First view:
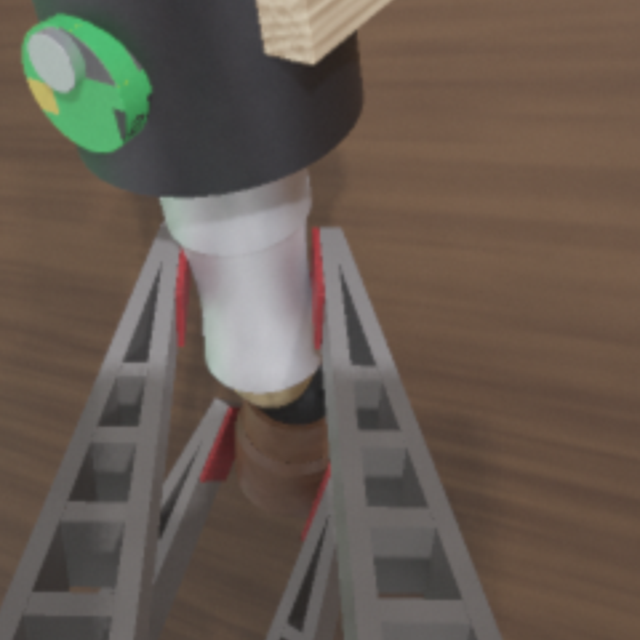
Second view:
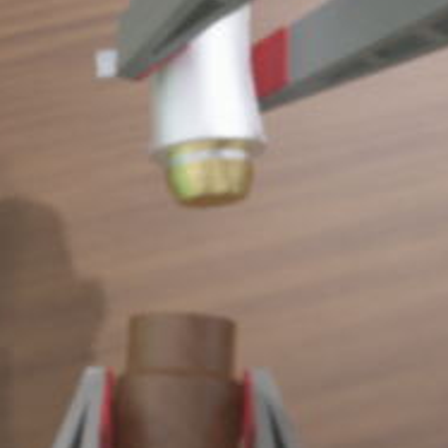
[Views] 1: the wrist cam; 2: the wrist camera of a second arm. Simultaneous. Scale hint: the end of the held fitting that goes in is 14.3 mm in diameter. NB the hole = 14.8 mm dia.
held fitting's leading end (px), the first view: (273, 378)
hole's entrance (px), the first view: (295, 389)
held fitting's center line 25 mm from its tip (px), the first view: (249, 260)
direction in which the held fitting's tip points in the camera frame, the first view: [0.16, 0.84, 0.51]
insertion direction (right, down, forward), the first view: [0.00, 0.84, 0.54]
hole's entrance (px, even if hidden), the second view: (182, 321)
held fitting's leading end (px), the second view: (212, 200)
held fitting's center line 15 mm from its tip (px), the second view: (203, 110)
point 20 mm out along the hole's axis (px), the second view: (189, 208)
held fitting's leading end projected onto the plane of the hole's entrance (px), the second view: (206, 309)
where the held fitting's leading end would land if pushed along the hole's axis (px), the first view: (271, 449)

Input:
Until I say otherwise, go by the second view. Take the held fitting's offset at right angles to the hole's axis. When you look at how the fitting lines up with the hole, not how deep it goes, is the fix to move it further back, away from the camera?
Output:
Yes

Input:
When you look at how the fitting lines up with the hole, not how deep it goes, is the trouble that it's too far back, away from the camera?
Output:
No

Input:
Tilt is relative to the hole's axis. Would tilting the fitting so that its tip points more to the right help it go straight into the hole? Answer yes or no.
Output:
no

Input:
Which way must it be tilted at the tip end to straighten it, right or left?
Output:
left
